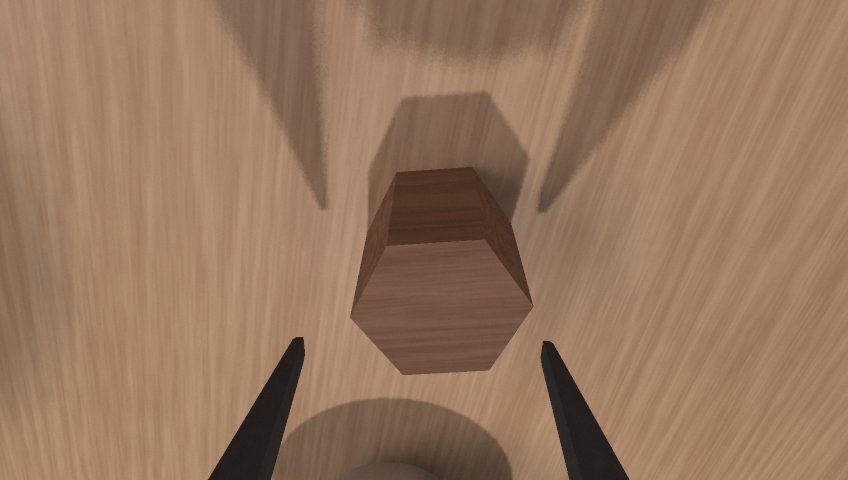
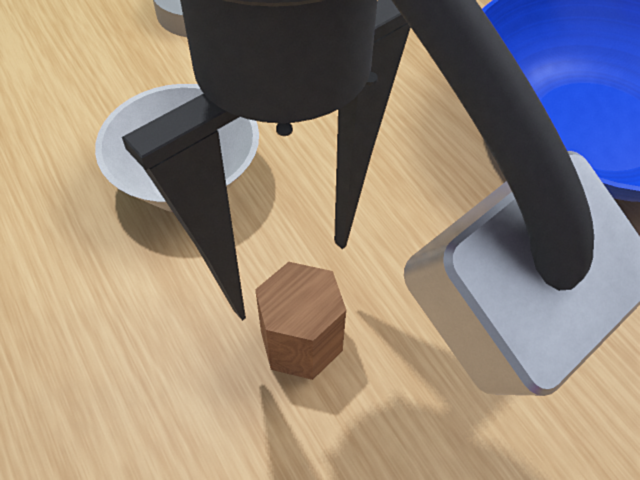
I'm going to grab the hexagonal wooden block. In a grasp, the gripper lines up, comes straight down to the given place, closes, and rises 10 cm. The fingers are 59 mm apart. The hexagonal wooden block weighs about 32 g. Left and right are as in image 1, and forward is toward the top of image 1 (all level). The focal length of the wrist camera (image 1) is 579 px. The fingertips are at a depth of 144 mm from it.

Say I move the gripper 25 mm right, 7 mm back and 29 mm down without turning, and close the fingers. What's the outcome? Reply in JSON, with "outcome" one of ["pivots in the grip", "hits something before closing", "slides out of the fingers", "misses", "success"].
{"outcome": "hits something before closing"}

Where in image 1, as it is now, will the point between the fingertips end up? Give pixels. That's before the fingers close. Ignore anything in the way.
[507, 305]
